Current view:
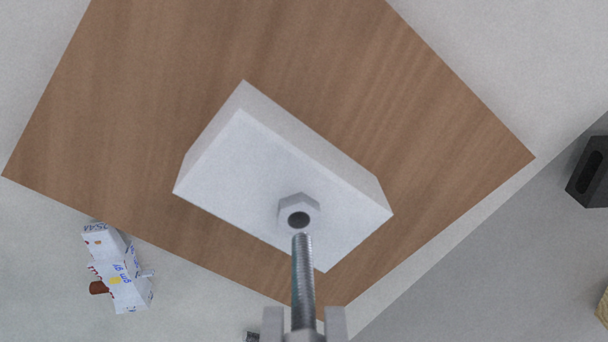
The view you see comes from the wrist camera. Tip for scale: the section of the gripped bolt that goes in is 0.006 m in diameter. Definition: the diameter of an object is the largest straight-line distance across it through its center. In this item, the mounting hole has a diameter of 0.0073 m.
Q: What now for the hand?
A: Tilt the gripped bolt's back end 4.2 degrees to the right, pivoting on its tip. Shift the gripped bolt 1.8 mm further from the camera. Then guide it straight in.
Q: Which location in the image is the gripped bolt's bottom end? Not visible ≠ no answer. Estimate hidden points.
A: [301, 238]
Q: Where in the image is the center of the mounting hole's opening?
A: [298, 220]
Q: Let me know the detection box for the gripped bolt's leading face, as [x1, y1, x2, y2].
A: [291, 230, 311, 245]
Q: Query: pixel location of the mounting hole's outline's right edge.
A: [310, 218]
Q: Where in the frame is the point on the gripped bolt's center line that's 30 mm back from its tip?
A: [303, 334]
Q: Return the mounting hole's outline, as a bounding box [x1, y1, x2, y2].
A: [287, 211, 310, 229]
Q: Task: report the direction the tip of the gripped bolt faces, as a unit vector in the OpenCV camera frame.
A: [-0.02, -0.56, 0.83]
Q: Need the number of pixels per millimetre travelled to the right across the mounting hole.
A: 3.2
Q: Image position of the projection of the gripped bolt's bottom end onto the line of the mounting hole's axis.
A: [301, 242]
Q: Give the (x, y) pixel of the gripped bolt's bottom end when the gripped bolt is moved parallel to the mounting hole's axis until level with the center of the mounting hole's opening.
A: [298, 215]
